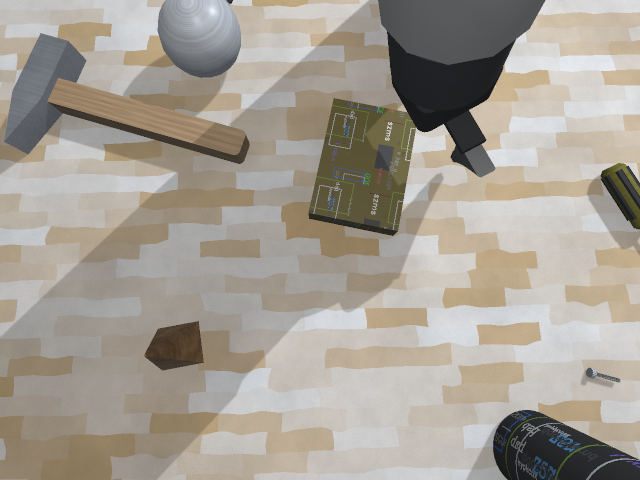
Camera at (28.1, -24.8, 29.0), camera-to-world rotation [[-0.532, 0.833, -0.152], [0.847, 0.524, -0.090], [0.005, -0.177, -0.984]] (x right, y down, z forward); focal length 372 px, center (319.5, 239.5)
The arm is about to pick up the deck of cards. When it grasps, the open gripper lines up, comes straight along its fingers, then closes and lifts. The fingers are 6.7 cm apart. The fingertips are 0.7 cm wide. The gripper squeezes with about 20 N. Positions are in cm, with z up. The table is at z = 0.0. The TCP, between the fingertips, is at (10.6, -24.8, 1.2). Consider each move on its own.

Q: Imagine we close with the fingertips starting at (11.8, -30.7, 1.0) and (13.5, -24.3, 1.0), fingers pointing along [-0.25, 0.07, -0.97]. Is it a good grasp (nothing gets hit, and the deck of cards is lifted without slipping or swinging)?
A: No.

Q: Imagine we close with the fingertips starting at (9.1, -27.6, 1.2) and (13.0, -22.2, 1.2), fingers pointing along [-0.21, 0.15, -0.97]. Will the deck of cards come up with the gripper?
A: No.

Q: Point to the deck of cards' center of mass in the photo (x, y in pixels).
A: (363, 167)
